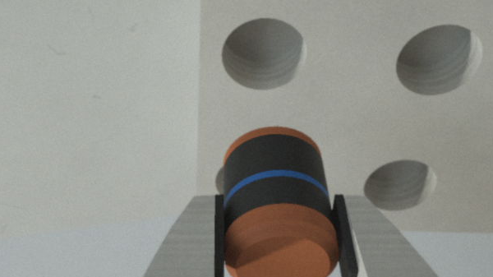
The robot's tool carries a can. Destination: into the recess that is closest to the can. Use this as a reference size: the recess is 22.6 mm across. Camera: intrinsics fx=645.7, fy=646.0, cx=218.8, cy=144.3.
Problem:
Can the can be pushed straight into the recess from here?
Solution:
Yes. It's lined up and straight, so push it straight in.
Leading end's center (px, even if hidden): (271, 158)
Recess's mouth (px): (264, 55)
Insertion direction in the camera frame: [0.00, -0.66, 0.76]
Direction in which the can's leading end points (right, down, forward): [0.00, -0.66, 0.76]
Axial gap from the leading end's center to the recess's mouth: 40.1 mm
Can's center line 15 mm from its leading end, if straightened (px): (276, 208)
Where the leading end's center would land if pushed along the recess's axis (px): (262, 56)
